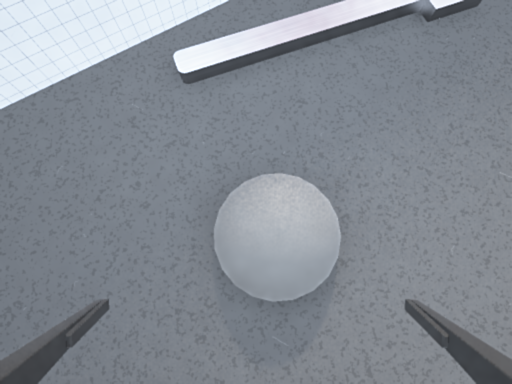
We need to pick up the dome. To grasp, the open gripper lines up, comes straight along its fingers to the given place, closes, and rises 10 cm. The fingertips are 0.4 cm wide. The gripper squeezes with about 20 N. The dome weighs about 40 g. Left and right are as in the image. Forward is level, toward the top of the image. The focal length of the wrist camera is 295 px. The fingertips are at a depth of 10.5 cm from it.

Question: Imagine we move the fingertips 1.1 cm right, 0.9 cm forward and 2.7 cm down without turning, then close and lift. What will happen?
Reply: It slips out as the fingers close.

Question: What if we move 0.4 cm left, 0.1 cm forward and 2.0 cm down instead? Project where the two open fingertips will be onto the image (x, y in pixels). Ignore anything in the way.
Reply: [123, 299] and [371, 299]

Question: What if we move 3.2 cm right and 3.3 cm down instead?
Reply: [212, 300] and [440, 300]

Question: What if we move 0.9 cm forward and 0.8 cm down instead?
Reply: [122, 278] and [390, 278]

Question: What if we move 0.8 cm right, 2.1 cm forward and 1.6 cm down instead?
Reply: [152, 249] and [397, 249]
